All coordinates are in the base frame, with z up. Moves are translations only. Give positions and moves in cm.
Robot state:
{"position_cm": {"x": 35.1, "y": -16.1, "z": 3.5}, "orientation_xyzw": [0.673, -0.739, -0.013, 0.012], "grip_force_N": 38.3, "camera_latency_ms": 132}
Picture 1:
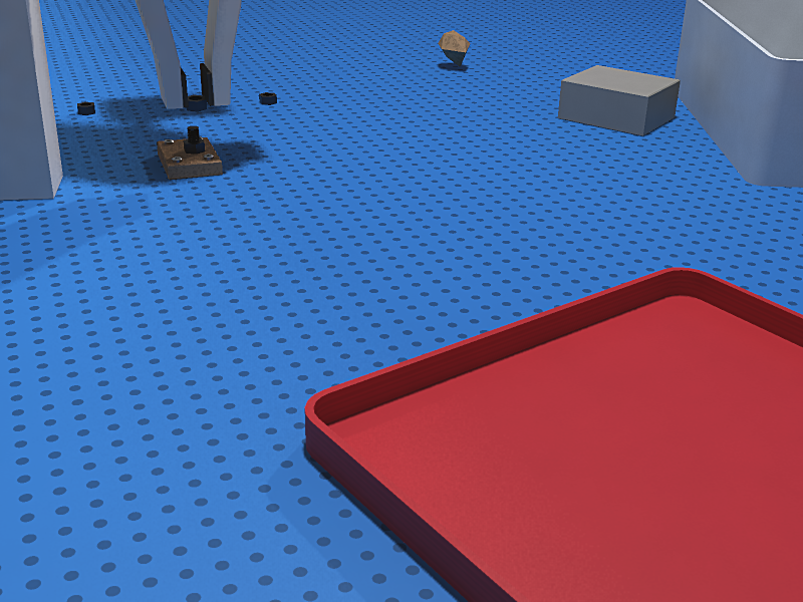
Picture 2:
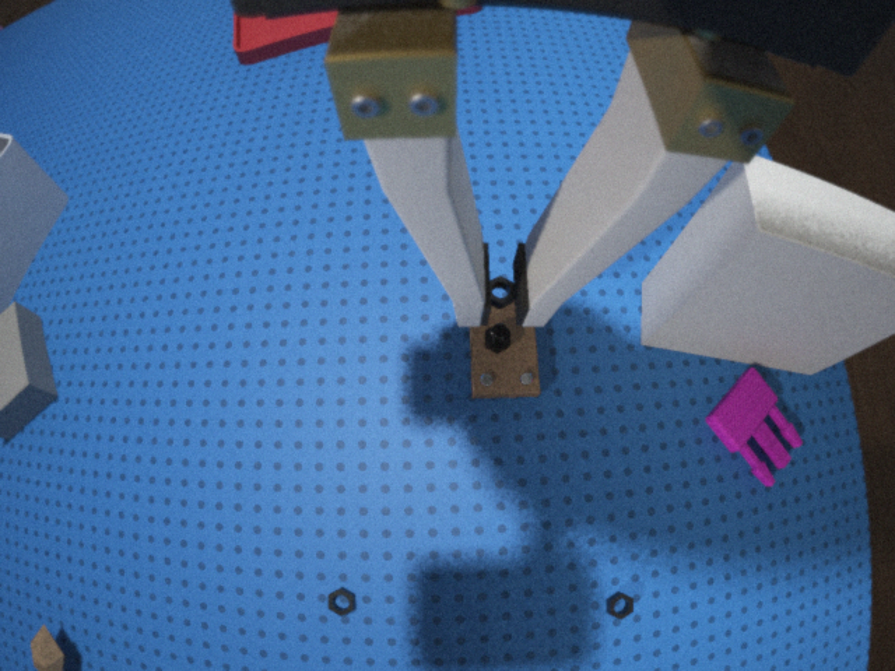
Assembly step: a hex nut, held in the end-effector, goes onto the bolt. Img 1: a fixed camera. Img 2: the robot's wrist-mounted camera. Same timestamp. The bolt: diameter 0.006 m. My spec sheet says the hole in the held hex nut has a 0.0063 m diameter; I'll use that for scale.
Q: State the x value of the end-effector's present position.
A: 35.1 cm
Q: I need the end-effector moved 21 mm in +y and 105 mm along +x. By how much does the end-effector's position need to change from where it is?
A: {"x": 10.5, "y": 2.1, "z": 0.0}
